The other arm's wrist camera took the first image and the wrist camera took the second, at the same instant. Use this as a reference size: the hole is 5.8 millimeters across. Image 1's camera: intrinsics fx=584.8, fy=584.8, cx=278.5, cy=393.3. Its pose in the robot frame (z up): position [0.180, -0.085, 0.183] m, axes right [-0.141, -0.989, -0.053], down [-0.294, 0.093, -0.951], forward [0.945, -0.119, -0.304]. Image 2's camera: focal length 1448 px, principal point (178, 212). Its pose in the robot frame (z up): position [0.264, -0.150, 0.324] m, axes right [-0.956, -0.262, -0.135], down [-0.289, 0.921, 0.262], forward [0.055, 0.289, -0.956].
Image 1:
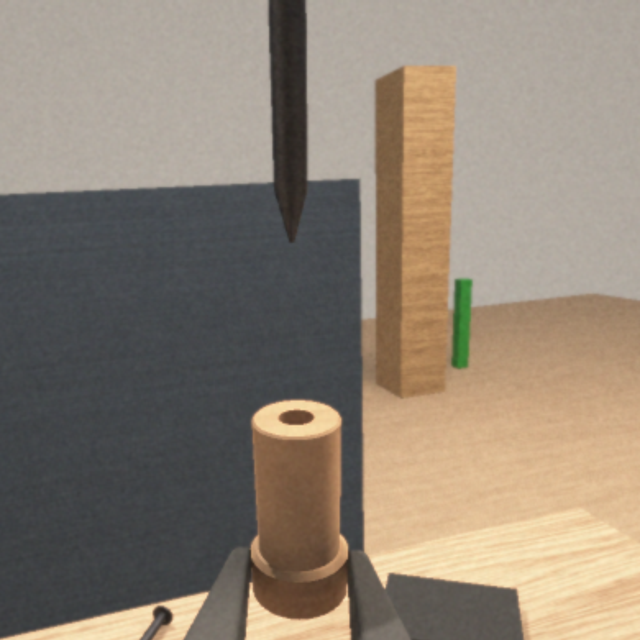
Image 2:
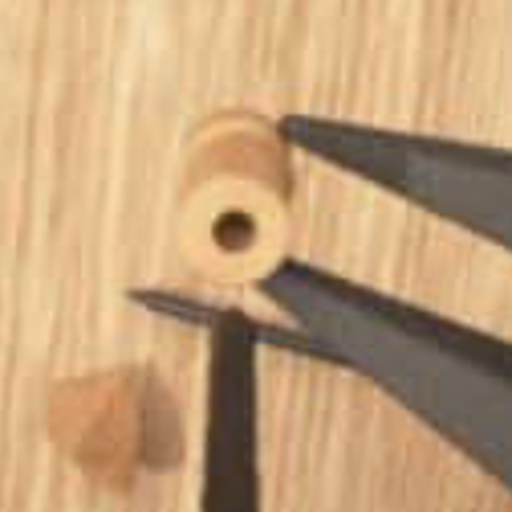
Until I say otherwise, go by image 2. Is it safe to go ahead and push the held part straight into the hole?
Yes. It's lined up and straight, so guide it straight in.
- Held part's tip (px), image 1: (291, 242)
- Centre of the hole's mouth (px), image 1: (296, 417)
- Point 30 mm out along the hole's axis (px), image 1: (292, 221)
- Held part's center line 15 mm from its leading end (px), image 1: (289, 125)
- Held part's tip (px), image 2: (233, 307)
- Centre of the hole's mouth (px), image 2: (234, 232)
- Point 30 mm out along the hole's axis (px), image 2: (233, 316)
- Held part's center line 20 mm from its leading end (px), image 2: (232, 380)
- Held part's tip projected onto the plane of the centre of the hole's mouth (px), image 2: (234, 232)
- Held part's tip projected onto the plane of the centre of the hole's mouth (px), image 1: (295, 417)
